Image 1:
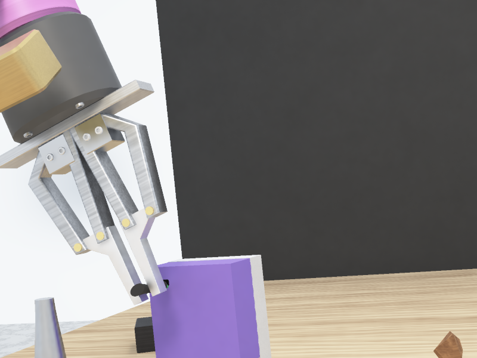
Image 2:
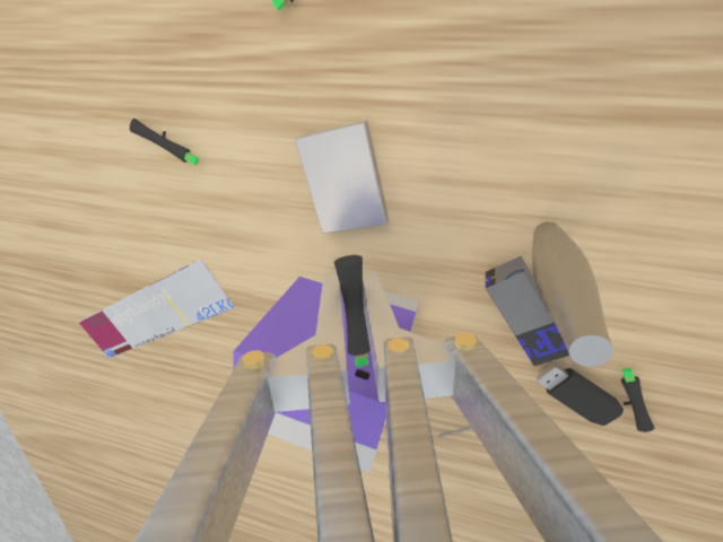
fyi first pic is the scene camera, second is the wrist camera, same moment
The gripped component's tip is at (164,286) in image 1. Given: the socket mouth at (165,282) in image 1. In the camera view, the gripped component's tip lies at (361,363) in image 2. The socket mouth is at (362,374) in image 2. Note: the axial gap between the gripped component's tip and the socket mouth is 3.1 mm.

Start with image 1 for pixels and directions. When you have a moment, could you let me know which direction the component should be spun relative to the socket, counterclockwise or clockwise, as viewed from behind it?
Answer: Clockwise
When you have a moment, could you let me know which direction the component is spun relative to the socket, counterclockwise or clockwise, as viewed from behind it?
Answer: Counterclockwise
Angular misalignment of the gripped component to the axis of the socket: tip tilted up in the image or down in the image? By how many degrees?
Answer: 3° down
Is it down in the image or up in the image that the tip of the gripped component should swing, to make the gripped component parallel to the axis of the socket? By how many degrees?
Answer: 3° up
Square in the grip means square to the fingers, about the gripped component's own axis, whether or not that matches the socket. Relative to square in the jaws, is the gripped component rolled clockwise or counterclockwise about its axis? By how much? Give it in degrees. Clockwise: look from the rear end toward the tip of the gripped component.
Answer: Can't tell exactly from this view: somewhere between 17° clockwise and 14° counterclockwise. A closer look or another angle would help.
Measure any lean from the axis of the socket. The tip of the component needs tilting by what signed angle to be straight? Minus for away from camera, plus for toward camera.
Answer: +15°
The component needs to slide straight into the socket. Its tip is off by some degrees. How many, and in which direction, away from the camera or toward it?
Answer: 15 degrees, away from the camera.
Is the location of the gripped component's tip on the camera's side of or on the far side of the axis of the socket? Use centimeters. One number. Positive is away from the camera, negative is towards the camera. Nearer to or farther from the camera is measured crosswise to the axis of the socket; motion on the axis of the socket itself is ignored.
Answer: -0.10
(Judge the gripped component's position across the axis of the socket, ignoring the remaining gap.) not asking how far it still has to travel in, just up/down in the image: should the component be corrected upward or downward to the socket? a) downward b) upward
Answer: b
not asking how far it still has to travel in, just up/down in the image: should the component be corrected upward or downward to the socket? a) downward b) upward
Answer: b
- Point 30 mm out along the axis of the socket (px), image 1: (134,291)
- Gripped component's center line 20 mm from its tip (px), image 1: (152,288)
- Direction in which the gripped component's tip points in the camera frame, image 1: [0.26, 0.08, 0.96]
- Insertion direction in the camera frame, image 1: [0.48, -0.05, 0.88]
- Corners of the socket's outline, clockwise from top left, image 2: (357,368), (370,373), (367,380), (354,375)
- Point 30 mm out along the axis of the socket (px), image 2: (379,305)
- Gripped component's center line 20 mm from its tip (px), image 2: (355,318)
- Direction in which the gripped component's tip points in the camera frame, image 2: [0.10, 0.84, 0.54]
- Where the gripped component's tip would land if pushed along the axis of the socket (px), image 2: (360,369)
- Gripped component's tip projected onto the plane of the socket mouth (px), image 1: (167,286)
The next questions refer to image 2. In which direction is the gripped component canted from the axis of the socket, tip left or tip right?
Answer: Right
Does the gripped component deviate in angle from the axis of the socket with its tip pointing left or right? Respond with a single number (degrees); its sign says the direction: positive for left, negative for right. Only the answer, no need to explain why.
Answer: -15
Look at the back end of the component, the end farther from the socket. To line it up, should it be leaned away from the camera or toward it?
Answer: Away
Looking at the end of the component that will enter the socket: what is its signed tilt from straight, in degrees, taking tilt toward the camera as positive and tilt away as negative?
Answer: -5°
